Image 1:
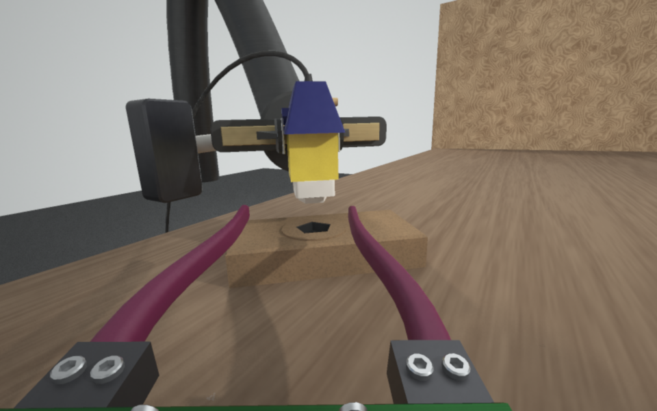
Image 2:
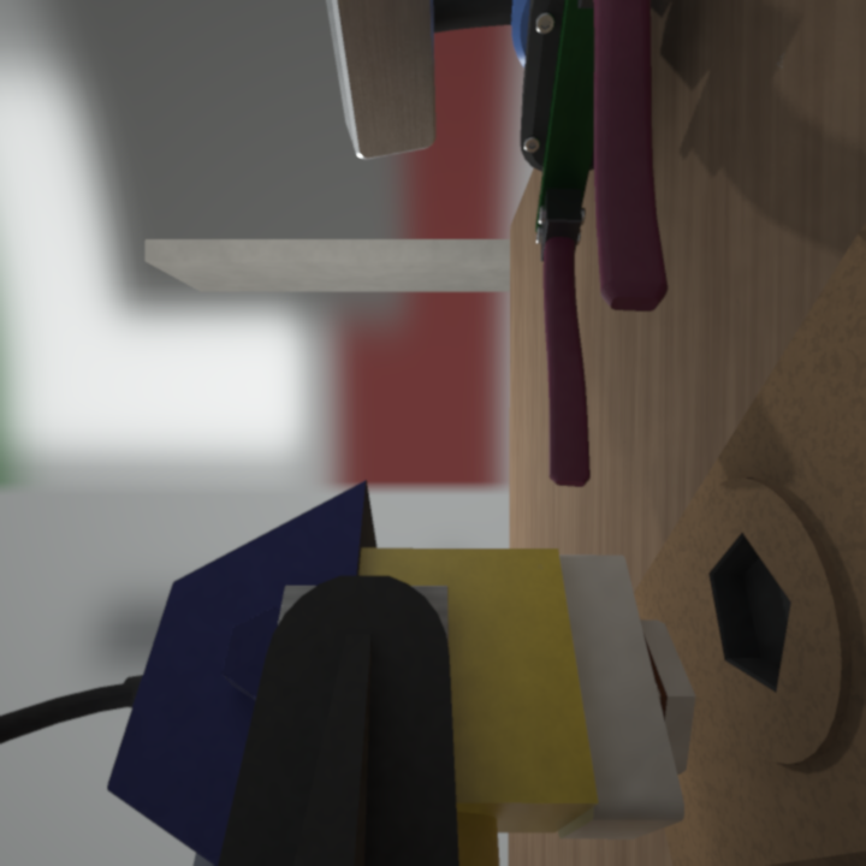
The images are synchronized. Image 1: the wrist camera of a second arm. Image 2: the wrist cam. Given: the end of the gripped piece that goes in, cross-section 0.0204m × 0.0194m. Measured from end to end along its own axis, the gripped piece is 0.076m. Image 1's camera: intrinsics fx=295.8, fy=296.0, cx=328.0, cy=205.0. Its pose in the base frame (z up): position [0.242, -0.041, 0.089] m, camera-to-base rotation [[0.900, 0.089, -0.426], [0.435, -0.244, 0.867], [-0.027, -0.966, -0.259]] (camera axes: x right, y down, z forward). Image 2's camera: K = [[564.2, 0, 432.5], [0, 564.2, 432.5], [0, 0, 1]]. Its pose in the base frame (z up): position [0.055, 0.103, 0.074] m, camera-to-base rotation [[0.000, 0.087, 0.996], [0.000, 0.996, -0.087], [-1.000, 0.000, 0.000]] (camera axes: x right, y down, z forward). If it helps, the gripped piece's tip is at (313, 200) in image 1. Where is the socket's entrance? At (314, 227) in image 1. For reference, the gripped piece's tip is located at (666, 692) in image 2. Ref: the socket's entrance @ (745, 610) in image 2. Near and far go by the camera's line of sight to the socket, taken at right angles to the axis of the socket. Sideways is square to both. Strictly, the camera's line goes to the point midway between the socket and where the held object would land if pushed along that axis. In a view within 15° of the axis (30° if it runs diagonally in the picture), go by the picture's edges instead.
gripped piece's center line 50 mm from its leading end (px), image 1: (310, 126)
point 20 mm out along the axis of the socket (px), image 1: (312, 198)
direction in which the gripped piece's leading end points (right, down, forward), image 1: [0.02, 0.96, 0.26]
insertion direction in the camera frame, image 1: [0.03, 0.97, 0.26]
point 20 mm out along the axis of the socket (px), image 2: (623, 610)
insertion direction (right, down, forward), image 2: [1.00, 0.00, 0.00]
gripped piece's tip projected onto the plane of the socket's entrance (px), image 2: (770, 692)
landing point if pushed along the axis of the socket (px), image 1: (314, 221)

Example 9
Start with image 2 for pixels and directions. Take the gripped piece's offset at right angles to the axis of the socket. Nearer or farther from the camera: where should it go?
farther

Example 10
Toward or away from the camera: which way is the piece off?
Toward the camera

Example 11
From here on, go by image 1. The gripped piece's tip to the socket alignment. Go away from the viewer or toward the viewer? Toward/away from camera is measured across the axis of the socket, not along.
toward

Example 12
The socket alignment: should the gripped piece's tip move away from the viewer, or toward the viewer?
toward
